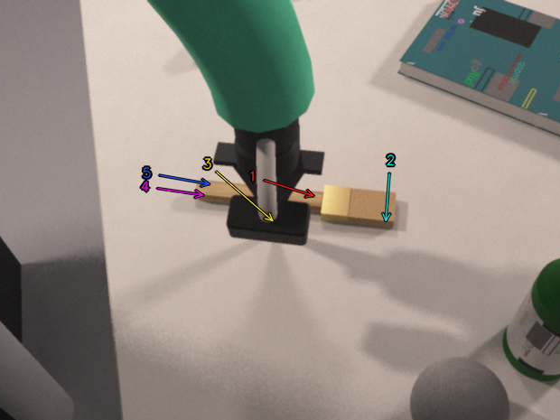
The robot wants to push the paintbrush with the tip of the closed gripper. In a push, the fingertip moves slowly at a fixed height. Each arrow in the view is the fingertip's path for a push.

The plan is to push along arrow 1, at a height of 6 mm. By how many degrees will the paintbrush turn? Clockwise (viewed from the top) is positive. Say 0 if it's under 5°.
0
